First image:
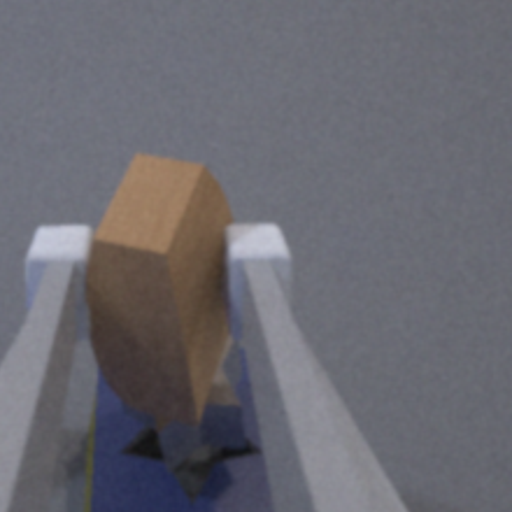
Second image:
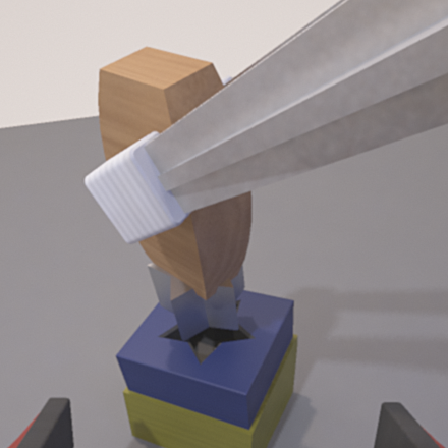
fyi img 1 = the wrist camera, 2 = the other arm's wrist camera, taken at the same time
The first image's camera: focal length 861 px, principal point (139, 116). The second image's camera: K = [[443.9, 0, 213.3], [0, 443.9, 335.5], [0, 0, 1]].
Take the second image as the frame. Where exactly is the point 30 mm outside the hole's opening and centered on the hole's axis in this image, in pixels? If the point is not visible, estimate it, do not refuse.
(196, 254)
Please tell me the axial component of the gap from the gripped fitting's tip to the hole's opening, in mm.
8.2 mm
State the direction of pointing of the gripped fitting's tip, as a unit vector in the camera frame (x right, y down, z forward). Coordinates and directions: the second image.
[0.13, 0.62, 0.77]
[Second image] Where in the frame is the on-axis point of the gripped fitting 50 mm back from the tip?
(177, 175)
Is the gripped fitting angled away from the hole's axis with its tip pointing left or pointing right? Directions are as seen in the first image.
Right
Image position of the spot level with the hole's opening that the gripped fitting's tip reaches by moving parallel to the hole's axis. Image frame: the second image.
(208, 326)
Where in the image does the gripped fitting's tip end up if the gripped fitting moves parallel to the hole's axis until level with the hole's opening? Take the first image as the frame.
(189, 432)
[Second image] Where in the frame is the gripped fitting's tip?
(205, 308)
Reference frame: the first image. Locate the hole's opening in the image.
(189, 431)
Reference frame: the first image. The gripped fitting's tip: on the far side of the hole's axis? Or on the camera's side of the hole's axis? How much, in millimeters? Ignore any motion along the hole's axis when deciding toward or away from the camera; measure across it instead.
Camera's side, 0.2 mm
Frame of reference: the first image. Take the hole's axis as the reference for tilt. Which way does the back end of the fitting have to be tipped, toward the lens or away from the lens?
Away from the lens
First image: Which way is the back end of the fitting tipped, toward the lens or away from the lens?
Toward the lens
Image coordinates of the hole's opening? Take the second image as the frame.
(207, 326)
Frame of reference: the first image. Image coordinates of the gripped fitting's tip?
(190, 413)
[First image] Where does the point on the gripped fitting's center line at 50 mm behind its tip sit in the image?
(166, 285)
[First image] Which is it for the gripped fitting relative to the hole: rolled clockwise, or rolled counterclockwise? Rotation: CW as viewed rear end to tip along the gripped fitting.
Clockwise
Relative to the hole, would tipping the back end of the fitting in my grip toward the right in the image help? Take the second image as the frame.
Yes
